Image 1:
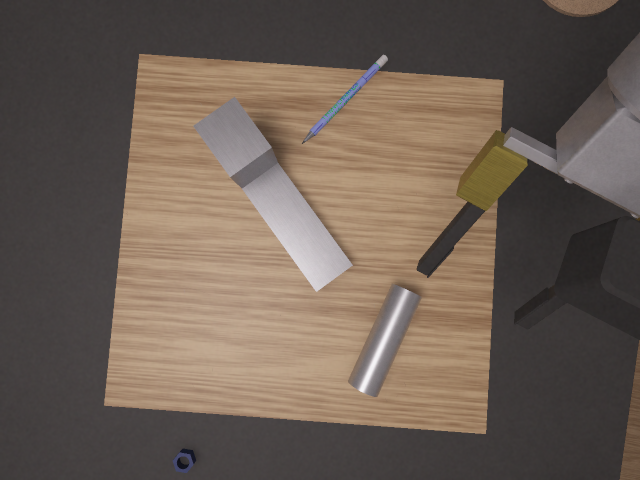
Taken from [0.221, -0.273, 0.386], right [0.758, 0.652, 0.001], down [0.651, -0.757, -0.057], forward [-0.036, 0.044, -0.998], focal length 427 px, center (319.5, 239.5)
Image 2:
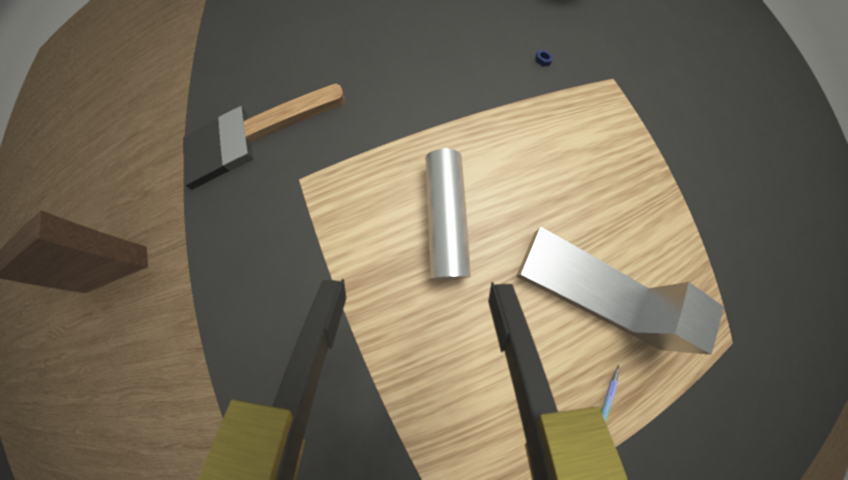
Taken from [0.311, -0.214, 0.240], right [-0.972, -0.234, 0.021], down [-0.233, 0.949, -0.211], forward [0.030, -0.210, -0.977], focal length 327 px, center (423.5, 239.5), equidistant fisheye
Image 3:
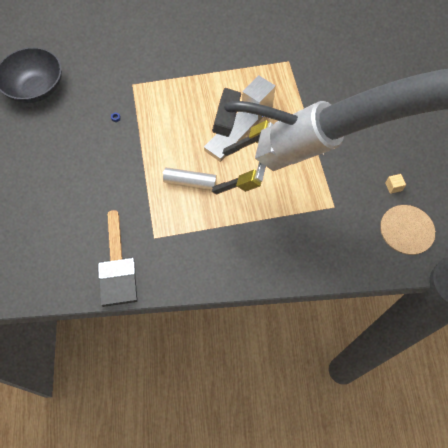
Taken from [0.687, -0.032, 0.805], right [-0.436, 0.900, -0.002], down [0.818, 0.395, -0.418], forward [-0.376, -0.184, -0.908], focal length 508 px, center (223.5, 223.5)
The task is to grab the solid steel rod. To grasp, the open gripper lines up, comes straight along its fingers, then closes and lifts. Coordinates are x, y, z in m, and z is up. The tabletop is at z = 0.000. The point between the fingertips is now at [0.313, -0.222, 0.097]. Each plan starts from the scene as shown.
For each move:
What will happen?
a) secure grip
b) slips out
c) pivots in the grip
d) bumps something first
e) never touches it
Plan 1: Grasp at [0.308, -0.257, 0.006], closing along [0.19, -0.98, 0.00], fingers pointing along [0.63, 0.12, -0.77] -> d
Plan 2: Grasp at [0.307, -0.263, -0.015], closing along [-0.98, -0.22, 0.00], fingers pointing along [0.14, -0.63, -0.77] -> d
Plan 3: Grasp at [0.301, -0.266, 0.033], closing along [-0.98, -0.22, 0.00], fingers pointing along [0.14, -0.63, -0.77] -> e
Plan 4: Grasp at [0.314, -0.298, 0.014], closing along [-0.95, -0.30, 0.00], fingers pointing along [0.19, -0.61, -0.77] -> a
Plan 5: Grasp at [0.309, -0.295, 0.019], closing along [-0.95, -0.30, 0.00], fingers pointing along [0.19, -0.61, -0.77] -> a
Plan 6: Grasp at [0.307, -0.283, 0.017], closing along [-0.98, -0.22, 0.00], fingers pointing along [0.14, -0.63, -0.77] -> a
